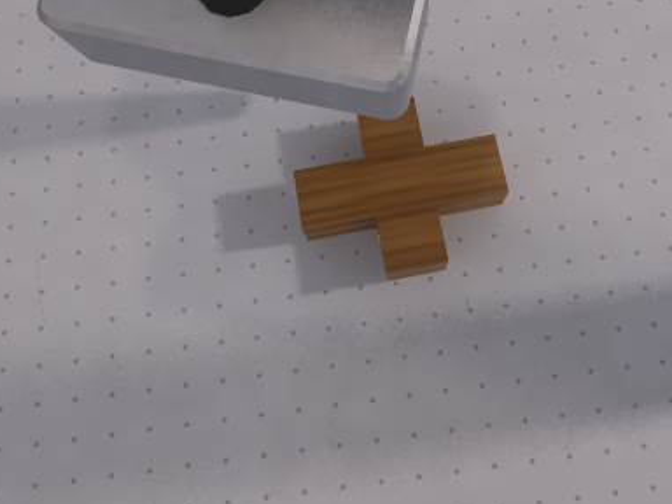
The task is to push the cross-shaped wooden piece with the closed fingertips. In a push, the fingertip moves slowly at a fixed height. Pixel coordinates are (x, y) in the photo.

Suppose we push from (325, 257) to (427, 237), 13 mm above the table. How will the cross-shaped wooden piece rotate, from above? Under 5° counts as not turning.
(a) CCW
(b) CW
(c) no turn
a
